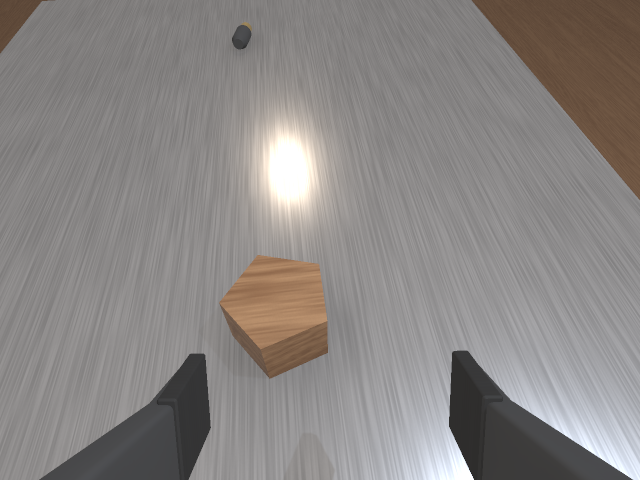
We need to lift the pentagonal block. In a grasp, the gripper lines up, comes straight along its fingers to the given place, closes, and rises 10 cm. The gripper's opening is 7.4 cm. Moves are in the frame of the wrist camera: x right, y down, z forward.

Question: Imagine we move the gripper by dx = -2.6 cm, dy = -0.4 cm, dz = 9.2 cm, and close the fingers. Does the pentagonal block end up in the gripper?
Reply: Yes

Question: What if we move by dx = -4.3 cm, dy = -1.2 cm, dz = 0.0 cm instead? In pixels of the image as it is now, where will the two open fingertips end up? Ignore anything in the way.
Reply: [68, 352] and [308, 349]

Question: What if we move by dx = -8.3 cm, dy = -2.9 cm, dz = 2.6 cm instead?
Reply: [5, 288] and [203, 285]

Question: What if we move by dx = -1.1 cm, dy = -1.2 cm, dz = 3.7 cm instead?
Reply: [207, 326] and [393, 324]

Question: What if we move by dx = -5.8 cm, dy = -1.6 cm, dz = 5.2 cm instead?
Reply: [107, 311] and [277, 309]

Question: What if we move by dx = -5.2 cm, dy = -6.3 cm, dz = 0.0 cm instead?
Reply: [40, 186] and [280, 182]

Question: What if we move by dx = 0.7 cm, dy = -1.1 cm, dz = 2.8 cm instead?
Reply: [247, 333] and [444, 331]

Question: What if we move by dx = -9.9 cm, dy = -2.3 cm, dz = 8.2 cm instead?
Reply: [56, 285] and [202, 283]
